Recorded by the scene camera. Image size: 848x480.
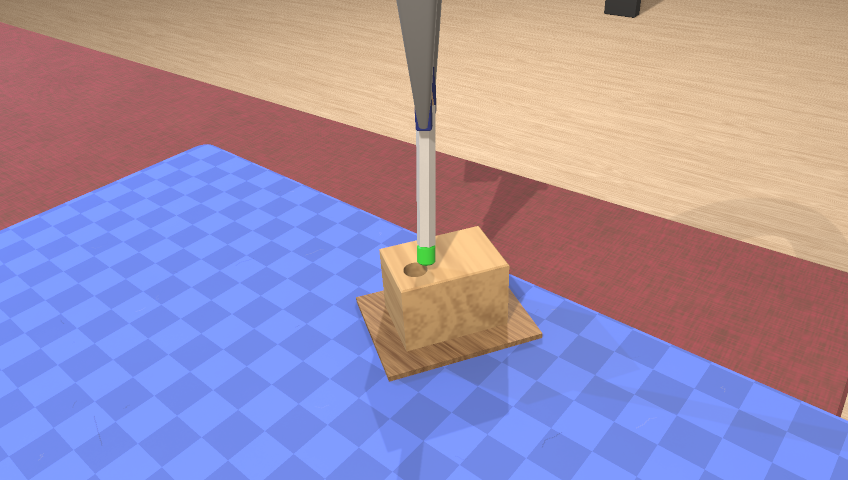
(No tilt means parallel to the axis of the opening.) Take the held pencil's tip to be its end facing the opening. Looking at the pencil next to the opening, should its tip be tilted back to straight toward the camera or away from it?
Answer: Its tip should be tilted back away from the camera.
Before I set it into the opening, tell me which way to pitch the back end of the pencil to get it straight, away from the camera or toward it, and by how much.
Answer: Toward the camera by 16°
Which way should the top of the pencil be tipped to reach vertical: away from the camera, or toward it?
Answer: toward
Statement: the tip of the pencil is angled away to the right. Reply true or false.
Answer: false
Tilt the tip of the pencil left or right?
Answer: Right
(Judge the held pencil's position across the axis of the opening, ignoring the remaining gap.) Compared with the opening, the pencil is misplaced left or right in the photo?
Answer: Right
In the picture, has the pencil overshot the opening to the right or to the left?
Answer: It has overshot to the right.
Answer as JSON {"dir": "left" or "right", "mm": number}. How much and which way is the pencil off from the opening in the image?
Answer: {"dir": "right", "mm": 5.5}
